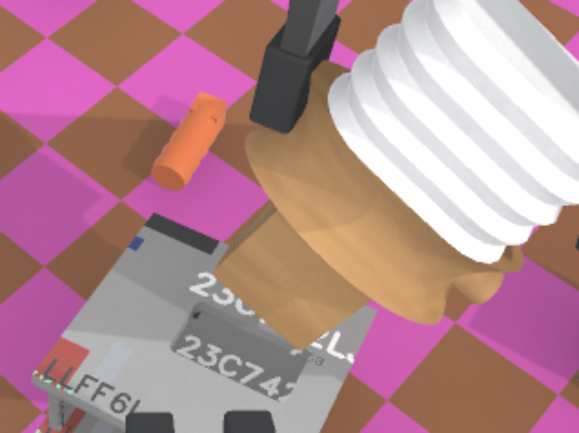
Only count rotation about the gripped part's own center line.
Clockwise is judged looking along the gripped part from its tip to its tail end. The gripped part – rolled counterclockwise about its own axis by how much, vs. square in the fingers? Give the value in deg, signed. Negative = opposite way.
-3
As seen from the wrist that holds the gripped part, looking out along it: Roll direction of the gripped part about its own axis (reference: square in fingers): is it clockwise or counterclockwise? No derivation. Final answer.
counterclockwise
